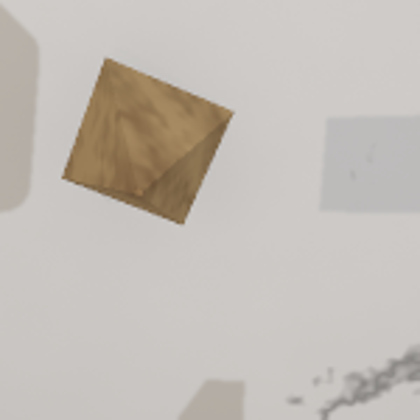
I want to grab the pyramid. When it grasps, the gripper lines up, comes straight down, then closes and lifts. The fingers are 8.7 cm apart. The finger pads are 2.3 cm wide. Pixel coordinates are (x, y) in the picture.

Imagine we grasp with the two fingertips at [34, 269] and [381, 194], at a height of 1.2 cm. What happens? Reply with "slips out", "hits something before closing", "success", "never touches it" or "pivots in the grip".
slips out
